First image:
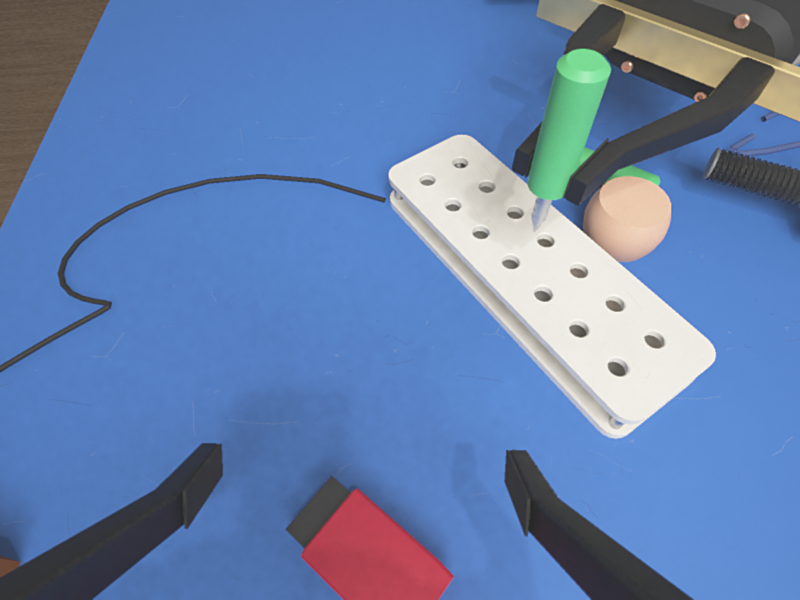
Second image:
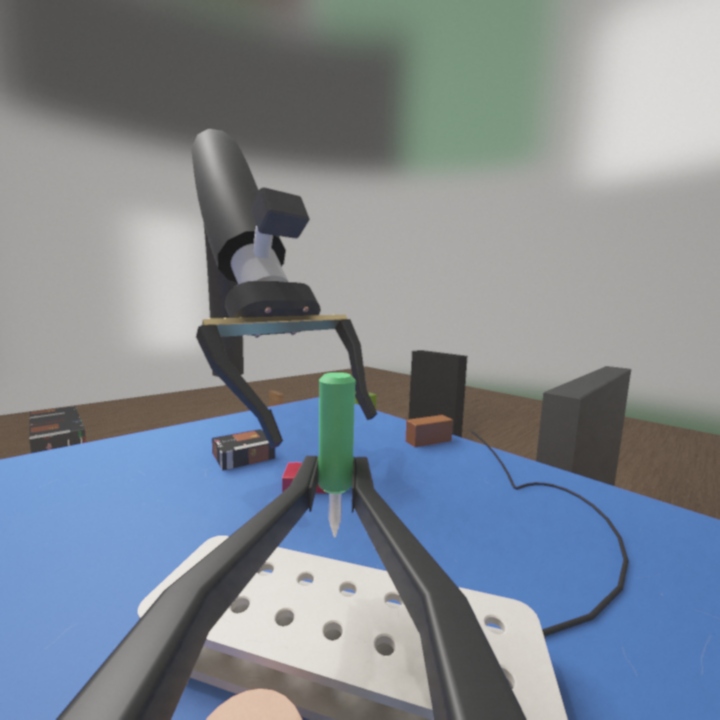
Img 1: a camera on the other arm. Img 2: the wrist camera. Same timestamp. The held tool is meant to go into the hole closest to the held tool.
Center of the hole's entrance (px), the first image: (510, 261)
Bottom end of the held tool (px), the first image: (534, 231)
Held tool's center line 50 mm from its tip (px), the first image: (567, 121)
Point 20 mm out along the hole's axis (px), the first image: (519, 230)
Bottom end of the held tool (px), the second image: (334, 536)
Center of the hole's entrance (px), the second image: (348, 588)
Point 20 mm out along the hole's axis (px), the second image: (349, 546)
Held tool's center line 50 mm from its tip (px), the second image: (336, 422)
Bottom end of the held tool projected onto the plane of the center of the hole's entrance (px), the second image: (333, 587)
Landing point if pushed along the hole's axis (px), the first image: (523, 269)
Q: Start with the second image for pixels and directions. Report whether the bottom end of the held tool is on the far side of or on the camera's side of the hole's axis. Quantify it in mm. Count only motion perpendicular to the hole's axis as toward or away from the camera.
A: Far side, 0.6 mm
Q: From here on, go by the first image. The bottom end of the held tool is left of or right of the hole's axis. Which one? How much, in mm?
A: Right, 5.7 mm
